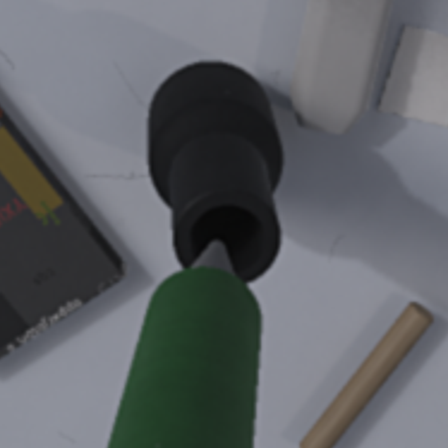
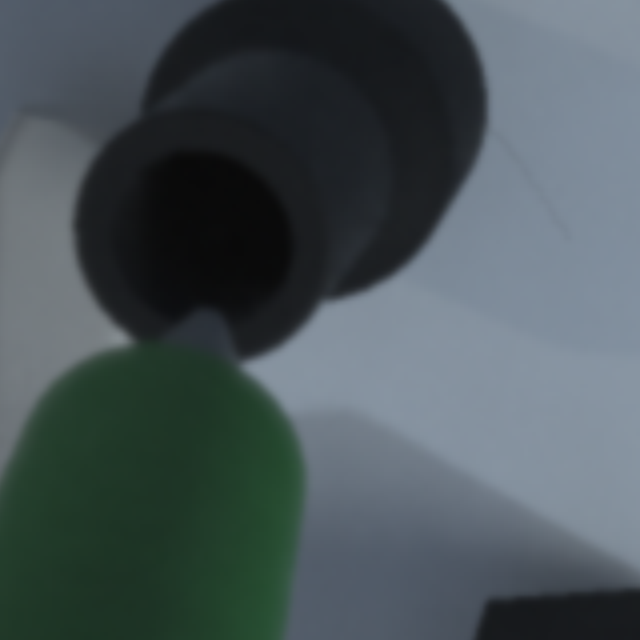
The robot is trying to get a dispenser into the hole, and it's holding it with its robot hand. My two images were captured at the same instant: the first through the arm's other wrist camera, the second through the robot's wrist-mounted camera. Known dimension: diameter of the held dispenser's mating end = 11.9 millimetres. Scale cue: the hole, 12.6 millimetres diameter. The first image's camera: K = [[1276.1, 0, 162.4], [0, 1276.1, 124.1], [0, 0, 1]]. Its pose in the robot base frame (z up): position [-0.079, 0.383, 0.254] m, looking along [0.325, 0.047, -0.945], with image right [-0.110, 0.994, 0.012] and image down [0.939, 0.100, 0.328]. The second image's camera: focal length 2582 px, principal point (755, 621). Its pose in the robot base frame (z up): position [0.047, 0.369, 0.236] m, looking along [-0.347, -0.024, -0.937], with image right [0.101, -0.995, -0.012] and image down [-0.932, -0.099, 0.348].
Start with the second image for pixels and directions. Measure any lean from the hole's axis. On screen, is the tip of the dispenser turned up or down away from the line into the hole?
up
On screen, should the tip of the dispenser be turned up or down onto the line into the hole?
down
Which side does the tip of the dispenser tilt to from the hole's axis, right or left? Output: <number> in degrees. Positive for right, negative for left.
-7
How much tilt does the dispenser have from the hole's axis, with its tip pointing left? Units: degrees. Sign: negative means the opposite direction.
7
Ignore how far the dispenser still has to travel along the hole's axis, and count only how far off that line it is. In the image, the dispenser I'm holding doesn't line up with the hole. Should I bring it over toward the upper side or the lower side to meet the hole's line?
upper
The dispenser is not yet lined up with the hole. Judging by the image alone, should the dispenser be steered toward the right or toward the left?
Toward the left
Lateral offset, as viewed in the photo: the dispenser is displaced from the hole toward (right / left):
Right
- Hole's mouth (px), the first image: (227, 240)
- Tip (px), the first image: (217, 248)
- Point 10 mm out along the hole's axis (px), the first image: (230, 266)
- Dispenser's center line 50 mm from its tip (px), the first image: (190, 397)
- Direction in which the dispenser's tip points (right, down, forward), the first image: [0.10, -0.26, 0.96]
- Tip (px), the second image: (206, 327)
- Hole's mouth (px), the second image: (202, 240)
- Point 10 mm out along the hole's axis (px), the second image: (169, 272)
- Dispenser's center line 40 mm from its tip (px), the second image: (137, 563)
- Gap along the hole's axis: 10.7 mm
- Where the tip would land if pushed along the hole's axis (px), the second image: (239, 289)
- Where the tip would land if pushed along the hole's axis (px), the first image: (213, 220)
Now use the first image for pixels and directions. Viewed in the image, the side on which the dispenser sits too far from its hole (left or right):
Left
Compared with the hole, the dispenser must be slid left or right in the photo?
Right
